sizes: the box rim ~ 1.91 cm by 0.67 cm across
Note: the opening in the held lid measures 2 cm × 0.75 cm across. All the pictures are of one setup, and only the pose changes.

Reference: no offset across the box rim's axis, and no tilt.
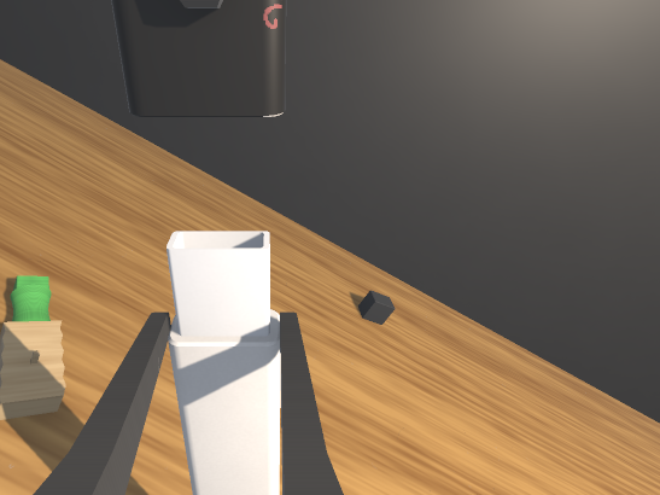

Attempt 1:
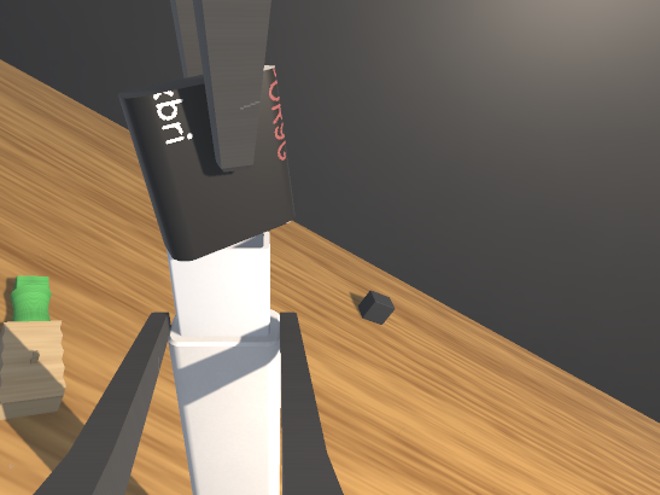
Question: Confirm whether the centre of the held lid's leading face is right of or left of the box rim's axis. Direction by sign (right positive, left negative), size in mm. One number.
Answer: +2
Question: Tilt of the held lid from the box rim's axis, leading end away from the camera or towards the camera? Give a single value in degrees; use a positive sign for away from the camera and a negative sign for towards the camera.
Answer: -2
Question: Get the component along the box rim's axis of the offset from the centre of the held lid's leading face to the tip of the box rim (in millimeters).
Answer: 2

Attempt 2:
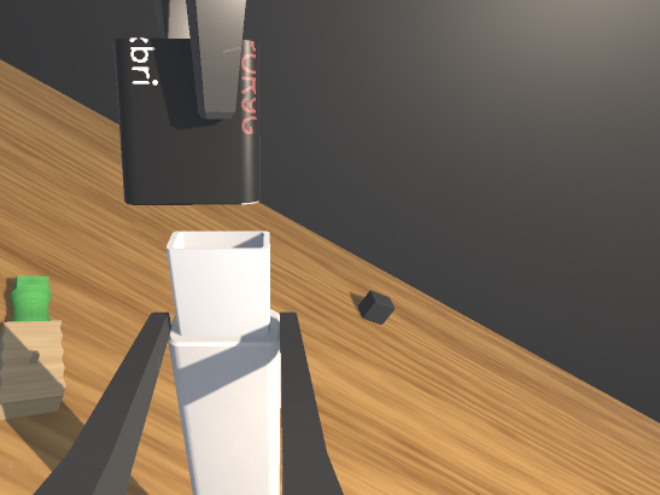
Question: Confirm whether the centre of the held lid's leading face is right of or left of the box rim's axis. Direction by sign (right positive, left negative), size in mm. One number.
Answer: -4
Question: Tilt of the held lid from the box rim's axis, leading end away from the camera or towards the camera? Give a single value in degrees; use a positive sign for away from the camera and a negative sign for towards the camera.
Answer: -16
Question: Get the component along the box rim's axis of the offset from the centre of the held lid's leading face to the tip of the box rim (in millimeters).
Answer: 7

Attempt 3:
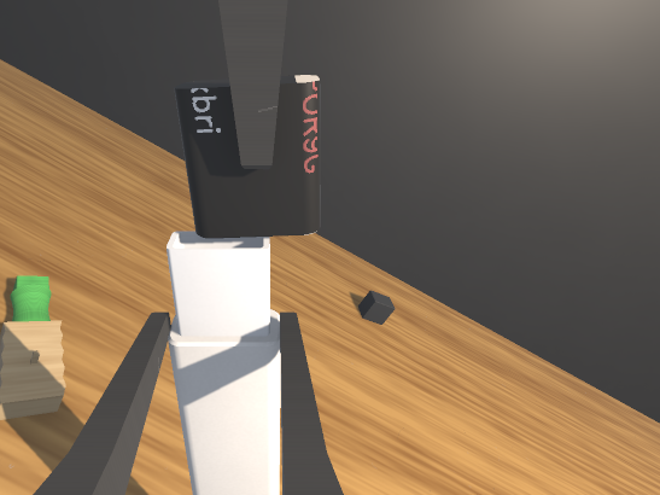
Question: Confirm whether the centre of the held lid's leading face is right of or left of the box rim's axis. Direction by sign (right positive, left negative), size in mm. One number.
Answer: +8
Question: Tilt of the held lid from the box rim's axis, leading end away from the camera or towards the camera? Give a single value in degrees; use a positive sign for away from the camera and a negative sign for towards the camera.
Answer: -3
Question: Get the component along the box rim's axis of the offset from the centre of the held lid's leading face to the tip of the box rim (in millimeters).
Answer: 1

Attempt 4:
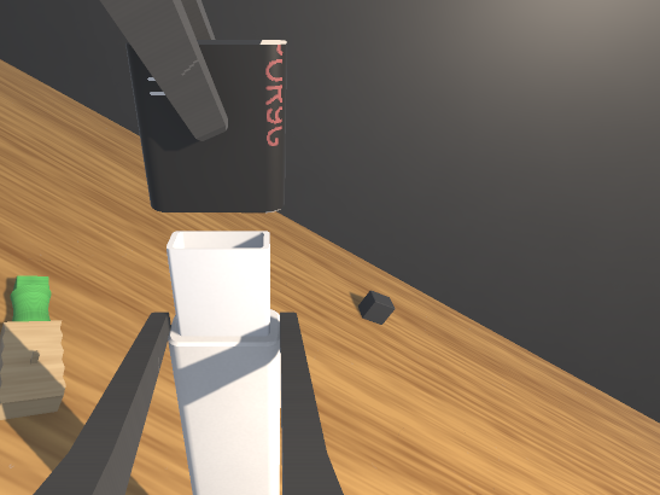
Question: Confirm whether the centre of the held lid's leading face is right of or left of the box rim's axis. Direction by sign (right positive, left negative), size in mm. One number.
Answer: +1
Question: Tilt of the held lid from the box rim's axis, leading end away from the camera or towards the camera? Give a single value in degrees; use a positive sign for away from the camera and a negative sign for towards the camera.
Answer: 0
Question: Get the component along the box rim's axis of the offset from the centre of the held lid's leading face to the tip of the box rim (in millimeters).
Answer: 8

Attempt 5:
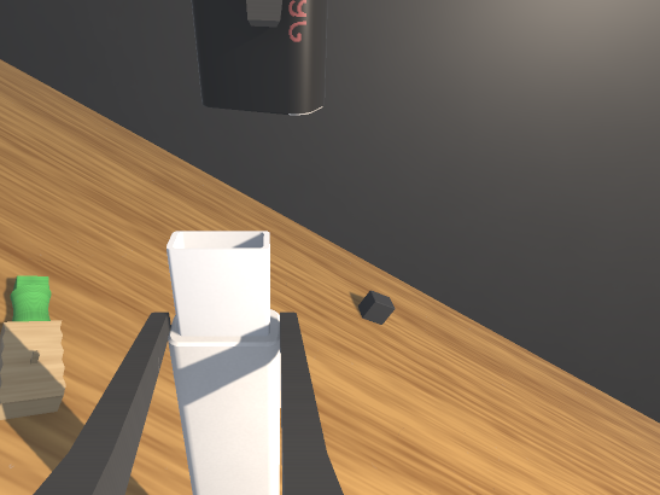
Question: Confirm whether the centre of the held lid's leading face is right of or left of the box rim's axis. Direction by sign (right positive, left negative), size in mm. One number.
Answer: +9
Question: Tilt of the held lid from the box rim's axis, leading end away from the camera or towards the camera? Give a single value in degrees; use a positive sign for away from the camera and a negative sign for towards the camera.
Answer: -1
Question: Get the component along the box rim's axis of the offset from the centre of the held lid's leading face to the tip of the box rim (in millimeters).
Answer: 22

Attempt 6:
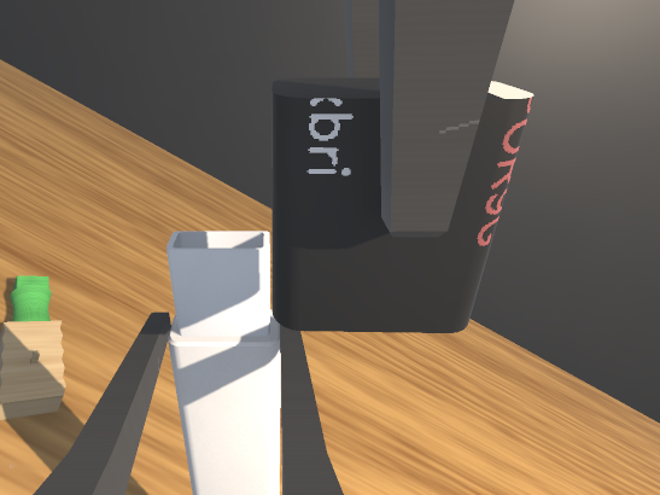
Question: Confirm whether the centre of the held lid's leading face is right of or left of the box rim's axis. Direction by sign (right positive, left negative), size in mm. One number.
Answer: +23
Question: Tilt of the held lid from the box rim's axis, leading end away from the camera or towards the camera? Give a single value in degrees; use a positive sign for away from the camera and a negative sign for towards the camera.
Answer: 0
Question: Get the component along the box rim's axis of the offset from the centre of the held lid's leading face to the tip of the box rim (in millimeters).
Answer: 5

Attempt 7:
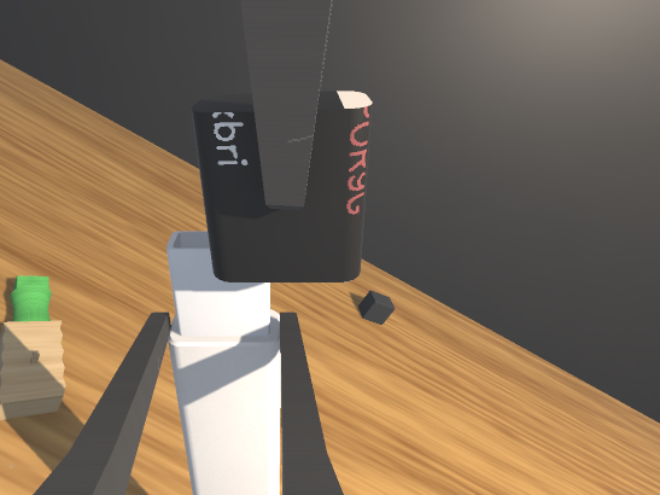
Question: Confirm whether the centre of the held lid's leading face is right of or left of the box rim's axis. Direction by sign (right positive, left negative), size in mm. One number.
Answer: +12
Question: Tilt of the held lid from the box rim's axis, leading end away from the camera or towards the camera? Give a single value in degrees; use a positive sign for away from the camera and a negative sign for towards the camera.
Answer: 0
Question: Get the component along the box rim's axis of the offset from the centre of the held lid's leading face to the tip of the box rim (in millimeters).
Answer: 1
